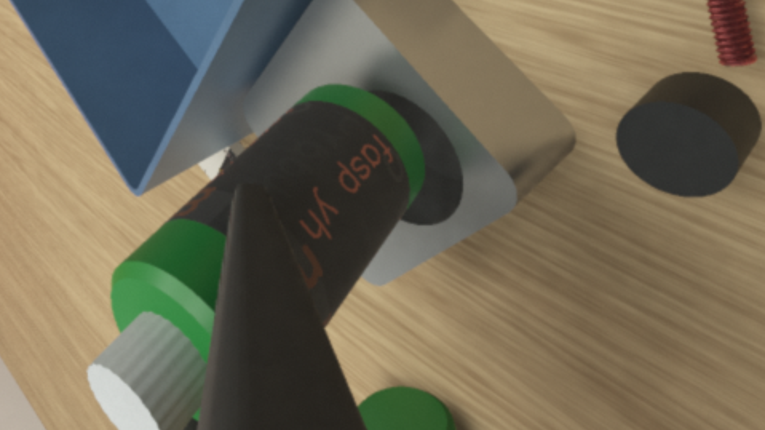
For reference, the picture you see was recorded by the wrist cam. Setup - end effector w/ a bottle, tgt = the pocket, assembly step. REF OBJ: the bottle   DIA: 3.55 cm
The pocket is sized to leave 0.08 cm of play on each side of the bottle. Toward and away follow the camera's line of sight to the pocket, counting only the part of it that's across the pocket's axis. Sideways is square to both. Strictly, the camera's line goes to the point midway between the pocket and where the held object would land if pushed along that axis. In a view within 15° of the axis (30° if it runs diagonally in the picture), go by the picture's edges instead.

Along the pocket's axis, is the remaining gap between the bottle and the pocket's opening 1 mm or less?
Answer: No
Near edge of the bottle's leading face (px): (397, 114)
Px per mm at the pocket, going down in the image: 4.1
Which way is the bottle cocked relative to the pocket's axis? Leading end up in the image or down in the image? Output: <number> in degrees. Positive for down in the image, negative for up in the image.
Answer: -10
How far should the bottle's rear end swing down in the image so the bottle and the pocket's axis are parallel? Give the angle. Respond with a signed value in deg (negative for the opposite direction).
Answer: -10
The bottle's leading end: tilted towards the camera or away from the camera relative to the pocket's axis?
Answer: Away
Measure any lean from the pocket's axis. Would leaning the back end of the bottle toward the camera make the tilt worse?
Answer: Yes
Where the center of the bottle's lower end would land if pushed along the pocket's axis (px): (379, 129)
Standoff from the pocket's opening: 8.6 mm
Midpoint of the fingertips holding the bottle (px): (227, 255)
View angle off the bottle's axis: 45°
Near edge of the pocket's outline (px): (441, 128)
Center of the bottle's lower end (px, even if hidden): (358, 143)
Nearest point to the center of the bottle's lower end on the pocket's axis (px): (375, 172)
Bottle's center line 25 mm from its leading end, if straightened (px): (290, 188)
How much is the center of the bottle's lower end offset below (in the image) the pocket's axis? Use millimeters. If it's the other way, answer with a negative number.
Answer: -8.0
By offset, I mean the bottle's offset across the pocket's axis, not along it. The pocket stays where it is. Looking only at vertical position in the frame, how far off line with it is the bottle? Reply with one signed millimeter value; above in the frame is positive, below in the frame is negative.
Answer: +8.0 mm
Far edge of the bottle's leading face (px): (325, 168)
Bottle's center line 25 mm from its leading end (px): (306, 202)
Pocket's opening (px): (395, 158)
